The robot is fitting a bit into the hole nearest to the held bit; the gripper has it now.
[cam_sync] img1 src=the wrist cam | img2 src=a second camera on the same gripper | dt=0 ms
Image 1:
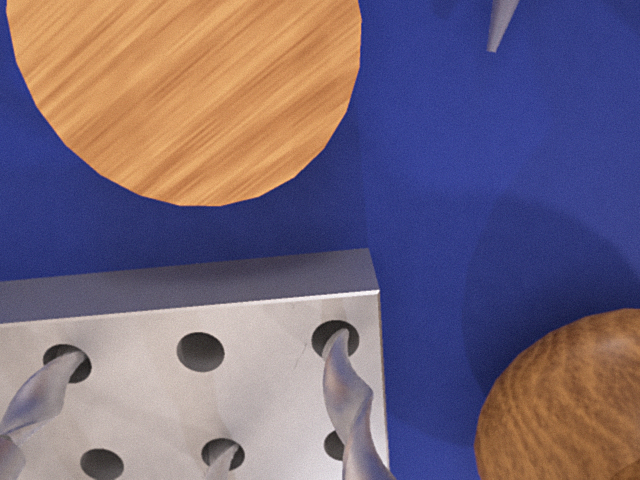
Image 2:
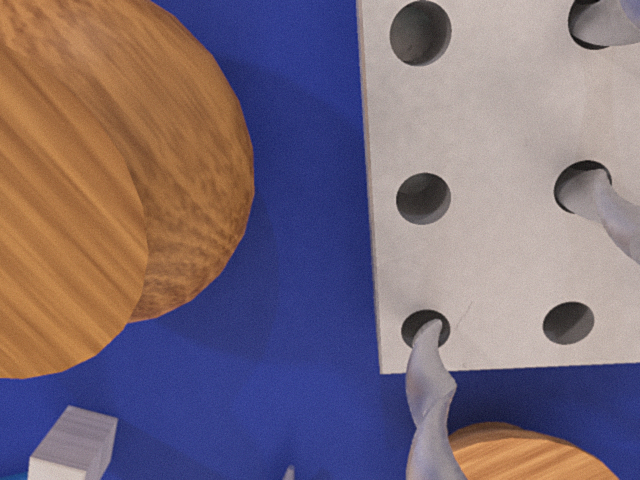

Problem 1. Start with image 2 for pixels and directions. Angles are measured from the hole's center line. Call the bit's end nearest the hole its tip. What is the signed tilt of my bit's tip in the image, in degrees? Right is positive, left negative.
5.8°

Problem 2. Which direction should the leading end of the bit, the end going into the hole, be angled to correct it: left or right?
left

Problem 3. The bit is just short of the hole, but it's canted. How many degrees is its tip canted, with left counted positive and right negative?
-5.8°
